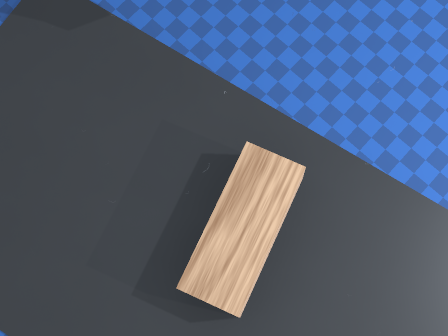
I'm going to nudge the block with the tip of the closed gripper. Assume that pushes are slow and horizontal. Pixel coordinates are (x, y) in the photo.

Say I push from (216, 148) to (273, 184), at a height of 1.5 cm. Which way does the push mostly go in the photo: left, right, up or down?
right

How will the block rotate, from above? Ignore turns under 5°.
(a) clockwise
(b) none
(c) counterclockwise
a
